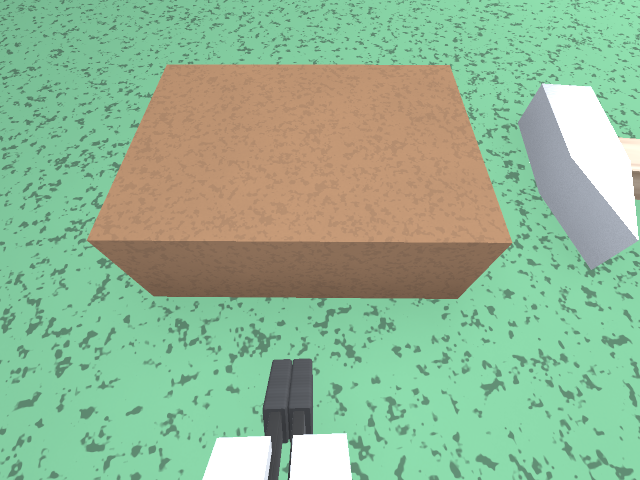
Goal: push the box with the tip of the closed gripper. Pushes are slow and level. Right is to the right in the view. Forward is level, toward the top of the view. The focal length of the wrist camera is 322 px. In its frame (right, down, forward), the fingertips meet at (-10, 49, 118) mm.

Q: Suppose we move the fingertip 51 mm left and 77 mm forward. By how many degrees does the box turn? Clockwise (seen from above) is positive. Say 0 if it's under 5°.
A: 29

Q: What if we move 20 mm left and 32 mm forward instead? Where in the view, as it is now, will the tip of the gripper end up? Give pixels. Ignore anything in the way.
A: (247, 292)
